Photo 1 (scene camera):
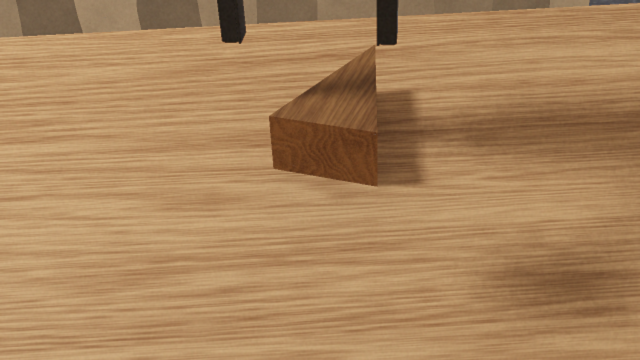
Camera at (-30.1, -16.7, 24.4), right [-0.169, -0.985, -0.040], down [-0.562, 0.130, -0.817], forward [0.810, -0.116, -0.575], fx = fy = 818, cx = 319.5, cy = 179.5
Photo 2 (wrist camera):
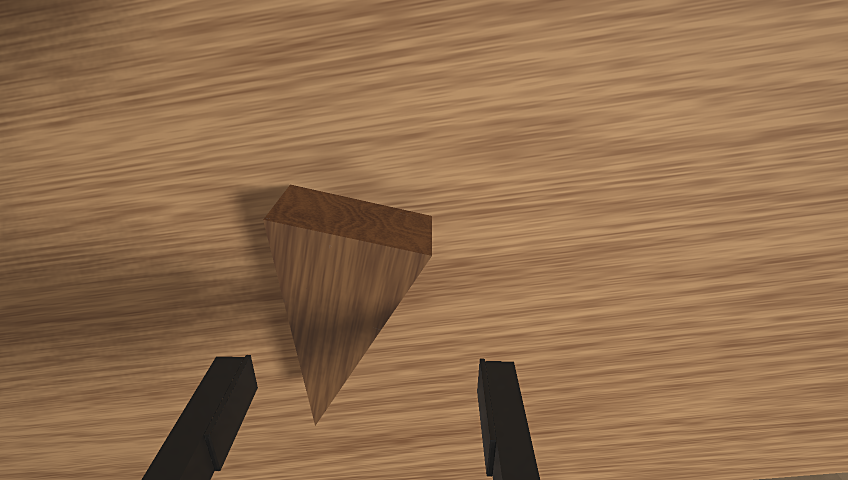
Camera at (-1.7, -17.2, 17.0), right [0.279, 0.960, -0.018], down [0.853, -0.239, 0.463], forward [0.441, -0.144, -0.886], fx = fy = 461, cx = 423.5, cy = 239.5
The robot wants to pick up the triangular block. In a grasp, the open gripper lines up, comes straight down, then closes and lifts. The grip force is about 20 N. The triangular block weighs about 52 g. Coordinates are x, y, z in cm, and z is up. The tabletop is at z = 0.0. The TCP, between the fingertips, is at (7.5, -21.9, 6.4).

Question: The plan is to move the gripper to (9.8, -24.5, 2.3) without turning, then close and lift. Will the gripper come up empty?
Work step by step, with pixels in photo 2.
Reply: Open fingertips: (256, 353) and (420, 356)
Their height above the table: 2.3 cm
Way in: clear.
The fingers overlap it by 1.0 cm from their tips.
Width at the pads: 2.3 cm
Once gripped, the pads press on it about 15° from head-on.
Weight: about 52 g
Center of mass: (343, 286), 3.0 cm horizontally from the middle of where it's gripped
The pads can hold that.
Answer: No
